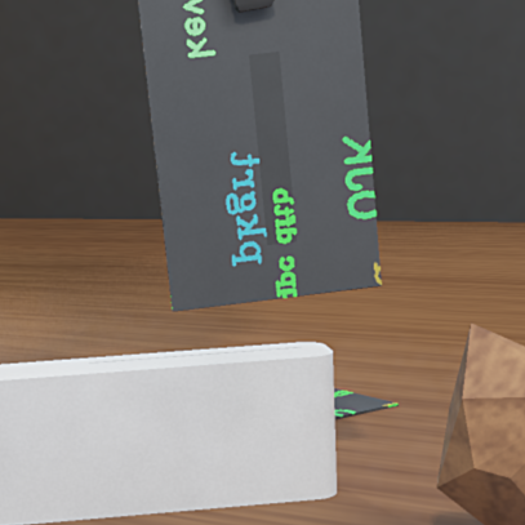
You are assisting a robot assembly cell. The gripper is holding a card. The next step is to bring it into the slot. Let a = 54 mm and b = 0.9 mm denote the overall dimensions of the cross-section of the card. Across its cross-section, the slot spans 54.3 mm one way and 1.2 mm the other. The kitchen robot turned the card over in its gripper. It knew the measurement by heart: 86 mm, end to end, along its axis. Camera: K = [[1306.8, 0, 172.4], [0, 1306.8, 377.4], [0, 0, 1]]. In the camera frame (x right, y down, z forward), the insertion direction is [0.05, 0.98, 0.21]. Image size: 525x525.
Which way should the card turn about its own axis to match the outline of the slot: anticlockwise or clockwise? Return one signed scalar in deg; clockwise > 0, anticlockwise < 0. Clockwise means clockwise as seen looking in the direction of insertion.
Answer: 0

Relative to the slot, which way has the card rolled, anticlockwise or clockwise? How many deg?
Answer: 0 degrees

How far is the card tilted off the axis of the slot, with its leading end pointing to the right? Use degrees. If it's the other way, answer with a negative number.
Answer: +3

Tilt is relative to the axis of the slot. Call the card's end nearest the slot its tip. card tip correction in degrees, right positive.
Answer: -3

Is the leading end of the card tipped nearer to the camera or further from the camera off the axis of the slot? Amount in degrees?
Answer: Nearer, 2 degrees

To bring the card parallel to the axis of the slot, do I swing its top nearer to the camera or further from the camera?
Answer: Nearer

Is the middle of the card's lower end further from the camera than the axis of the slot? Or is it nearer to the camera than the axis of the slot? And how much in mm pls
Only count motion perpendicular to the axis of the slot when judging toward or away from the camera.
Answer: Further, 3.8 mm

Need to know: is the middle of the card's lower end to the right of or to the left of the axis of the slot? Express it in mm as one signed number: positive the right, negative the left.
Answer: +21.2

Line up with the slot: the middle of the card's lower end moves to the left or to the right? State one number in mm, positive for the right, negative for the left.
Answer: -21.2

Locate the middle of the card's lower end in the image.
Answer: (277, 298)

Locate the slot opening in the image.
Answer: (196, 355)

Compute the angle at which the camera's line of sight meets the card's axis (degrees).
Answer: 83 degrees

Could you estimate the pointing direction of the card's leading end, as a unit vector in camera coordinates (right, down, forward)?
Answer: [0.11, 0.98, 0.18]

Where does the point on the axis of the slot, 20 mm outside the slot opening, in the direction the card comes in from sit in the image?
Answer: (192, 276)

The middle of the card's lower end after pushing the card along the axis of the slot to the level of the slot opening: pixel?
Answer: (279, 348)
